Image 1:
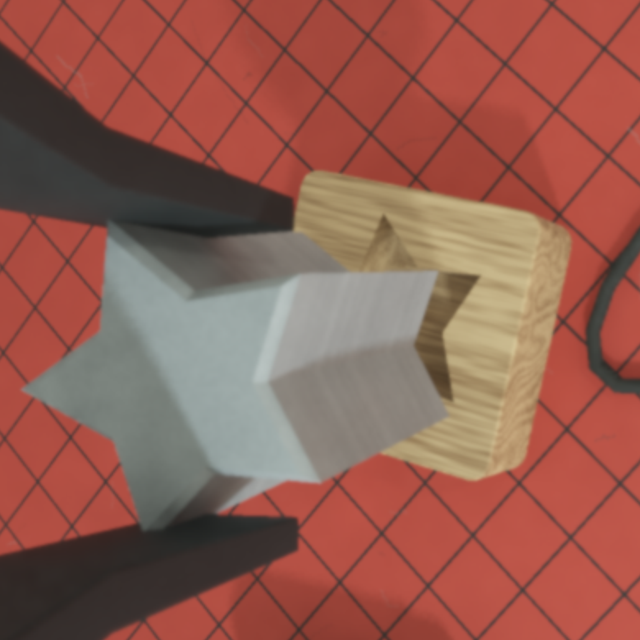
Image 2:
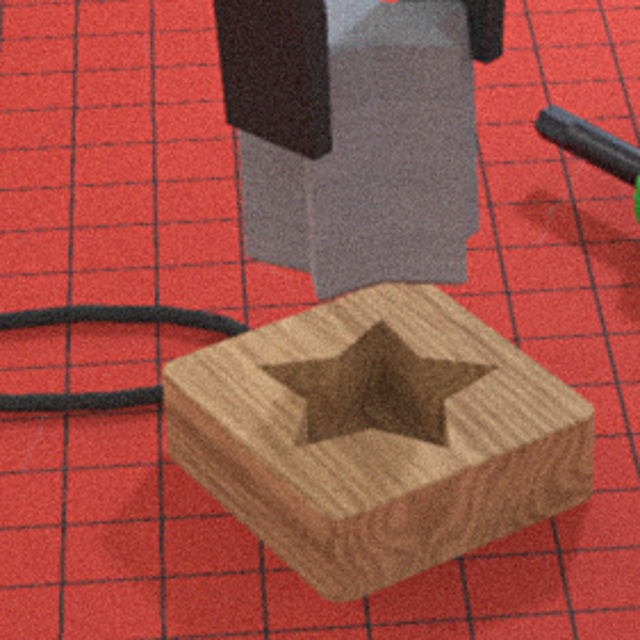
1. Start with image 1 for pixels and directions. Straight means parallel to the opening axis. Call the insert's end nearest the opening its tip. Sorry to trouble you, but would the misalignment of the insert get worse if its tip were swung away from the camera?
Yes

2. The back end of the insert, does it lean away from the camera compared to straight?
No

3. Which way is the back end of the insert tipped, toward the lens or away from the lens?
Toward the lens

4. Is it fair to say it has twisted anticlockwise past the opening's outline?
Yes

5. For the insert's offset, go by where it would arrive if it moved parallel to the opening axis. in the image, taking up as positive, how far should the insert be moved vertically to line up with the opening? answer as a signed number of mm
+5.9 mm

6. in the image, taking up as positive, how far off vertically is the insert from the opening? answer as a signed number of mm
-5.9 mm

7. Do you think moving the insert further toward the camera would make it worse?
Yes

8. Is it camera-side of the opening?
Yes.

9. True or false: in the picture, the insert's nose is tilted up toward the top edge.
True

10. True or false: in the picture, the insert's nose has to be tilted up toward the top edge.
False

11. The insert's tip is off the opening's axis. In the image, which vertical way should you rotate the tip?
Down
